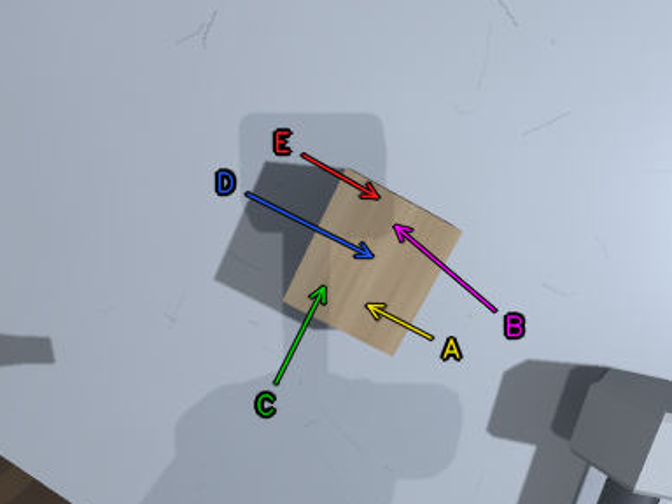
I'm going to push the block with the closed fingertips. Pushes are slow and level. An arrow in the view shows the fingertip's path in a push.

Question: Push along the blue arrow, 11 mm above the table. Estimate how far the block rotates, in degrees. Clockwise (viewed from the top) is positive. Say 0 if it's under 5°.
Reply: 0

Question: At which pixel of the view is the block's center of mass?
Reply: (371, 259)

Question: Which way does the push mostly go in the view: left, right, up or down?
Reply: right

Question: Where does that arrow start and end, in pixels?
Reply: From (247, 194) to (371, 256)
